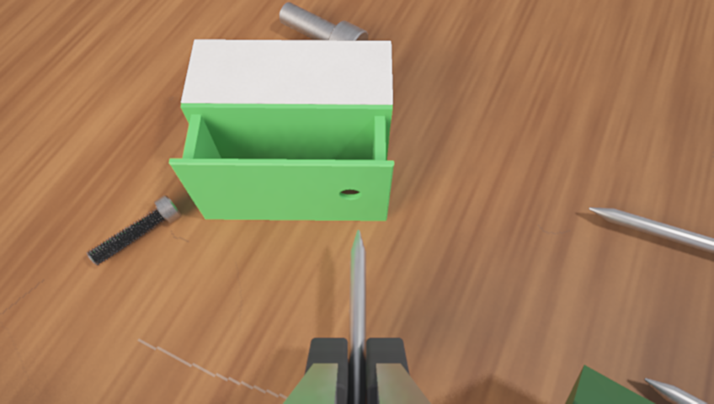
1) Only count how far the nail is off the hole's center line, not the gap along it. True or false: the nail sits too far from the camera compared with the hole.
True
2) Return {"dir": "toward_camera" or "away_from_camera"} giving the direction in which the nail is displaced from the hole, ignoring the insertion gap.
{"dir": "away_from_camera"}
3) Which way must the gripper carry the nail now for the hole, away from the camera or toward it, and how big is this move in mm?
Toward the camera, 1.2 mm.
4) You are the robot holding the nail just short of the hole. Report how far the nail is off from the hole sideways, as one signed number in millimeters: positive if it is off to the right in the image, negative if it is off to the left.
+2.6 mm
